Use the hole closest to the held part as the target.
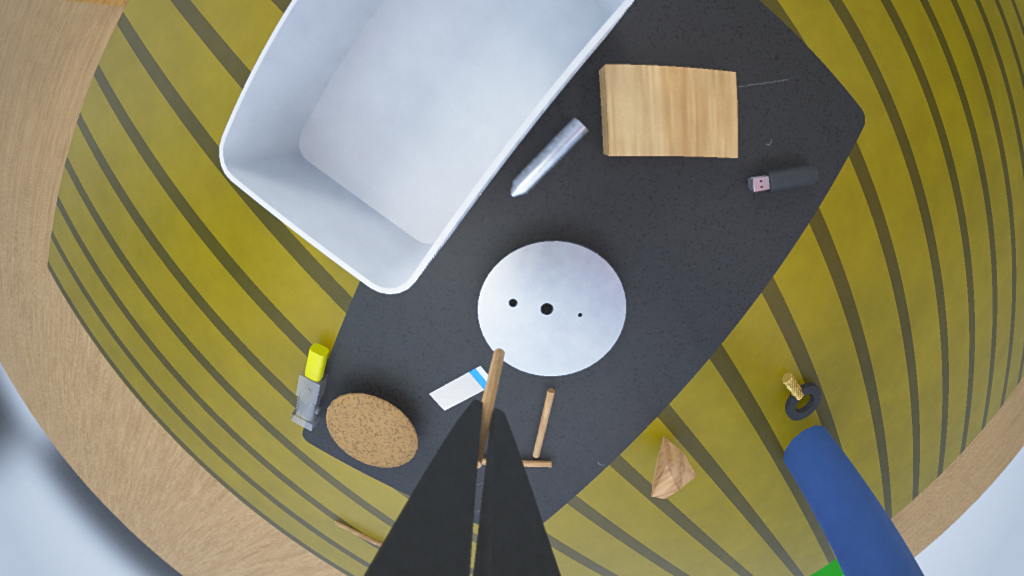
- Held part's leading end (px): (499, 352)
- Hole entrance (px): (513, 302)
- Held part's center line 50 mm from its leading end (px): (481, 433)
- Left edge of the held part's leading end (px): (493, 351)
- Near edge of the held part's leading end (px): (499, 348)
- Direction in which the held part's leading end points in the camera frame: [0.11, -0.48, 0.87]
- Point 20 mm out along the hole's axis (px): (511, 317)
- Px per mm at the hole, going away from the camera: 1.6
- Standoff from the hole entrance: 54 mm

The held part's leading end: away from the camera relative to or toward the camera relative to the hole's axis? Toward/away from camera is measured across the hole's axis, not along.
Away

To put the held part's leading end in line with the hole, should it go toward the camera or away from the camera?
Toward

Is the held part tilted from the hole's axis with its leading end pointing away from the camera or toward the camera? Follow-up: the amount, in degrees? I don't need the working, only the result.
Toward, 8 degrees

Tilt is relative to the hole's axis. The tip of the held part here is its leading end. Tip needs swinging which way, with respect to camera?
Away from the camera.

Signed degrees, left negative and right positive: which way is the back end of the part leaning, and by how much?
-3°
